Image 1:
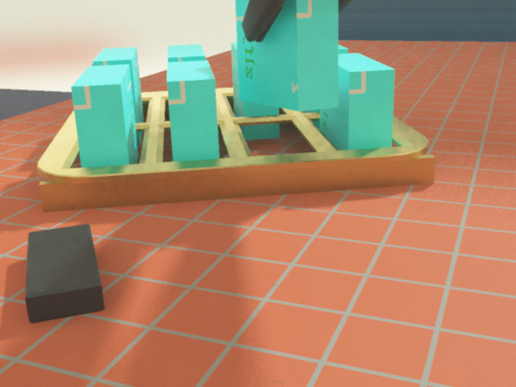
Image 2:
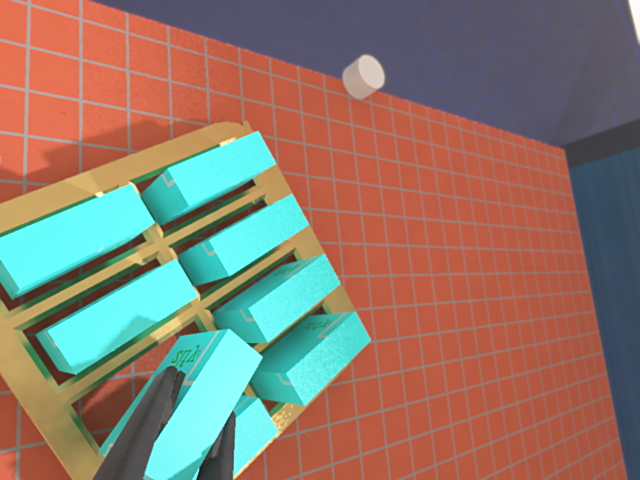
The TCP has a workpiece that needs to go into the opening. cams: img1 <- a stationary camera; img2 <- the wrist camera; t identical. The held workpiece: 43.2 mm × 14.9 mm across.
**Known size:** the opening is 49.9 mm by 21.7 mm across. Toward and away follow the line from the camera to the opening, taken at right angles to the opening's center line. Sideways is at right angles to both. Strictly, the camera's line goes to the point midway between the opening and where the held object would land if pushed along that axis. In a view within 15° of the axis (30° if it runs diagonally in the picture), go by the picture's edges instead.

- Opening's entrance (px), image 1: (274, 133)
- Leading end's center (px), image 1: (285, 103)
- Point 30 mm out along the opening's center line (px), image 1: (272, 48)
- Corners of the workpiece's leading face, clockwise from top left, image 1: (239, 99), (274, 96), (338, 107), (298, 111)
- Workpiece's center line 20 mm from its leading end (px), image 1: (283, 44)
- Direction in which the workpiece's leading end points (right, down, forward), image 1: [0.03, 0.96, 0.26]
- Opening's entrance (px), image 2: (154, 383)
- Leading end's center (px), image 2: (159, 401)
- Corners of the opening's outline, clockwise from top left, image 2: (71, 404), (195, 320), (222, 365), (106, 457)
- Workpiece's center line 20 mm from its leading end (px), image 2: (184, 404)
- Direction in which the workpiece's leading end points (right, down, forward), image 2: [-0.64, 0.22, 0.73]
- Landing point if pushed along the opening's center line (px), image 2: (149, 398)
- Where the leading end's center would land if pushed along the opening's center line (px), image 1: (285, 136)
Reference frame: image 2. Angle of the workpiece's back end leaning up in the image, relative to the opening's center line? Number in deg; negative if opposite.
+3
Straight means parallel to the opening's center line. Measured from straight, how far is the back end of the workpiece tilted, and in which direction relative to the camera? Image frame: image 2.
3°, away from the camera
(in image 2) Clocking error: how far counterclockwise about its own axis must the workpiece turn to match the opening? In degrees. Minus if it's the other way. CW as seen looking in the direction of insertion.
-20
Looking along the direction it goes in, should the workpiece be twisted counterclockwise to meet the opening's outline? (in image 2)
No.
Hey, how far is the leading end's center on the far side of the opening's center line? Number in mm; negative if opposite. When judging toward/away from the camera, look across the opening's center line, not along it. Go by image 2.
-0.1
